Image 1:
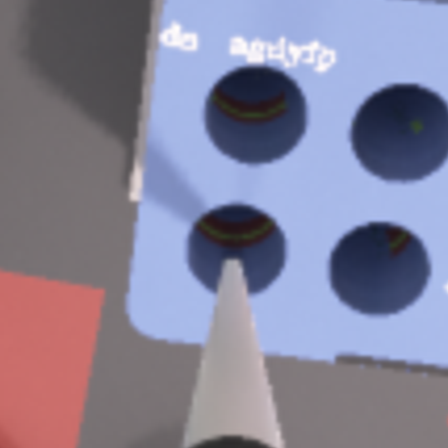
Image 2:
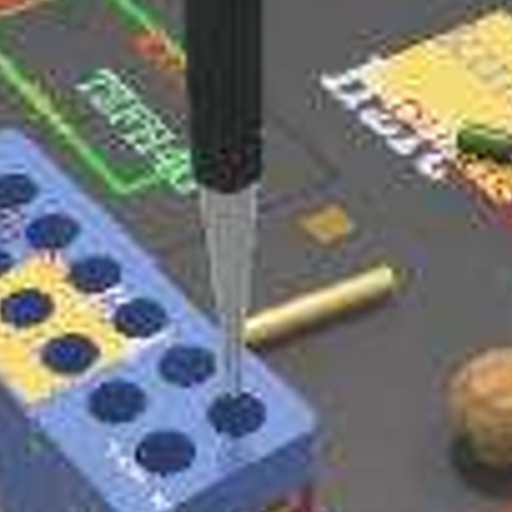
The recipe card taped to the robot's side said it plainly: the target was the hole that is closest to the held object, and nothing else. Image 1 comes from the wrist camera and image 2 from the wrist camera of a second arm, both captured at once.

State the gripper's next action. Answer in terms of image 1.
It's lined up and straight, so push it straight in.
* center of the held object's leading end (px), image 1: (232,266)
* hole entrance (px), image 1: (236,251)
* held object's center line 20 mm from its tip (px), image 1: (232,346)
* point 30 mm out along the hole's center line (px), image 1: (236,370)
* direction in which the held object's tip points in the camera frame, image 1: [0.07, -0.31, 0.95]
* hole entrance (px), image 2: (236,414)
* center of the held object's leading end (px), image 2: (234,393)
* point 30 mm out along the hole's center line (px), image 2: (232,288)
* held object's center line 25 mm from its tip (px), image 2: (231,285)
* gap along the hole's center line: 6.1 mm
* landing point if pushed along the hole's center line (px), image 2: (235,417)
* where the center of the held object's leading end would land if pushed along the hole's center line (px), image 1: (232,245)
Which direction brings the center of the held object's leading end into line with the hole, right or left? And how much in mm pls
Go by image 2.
0.2 mm right
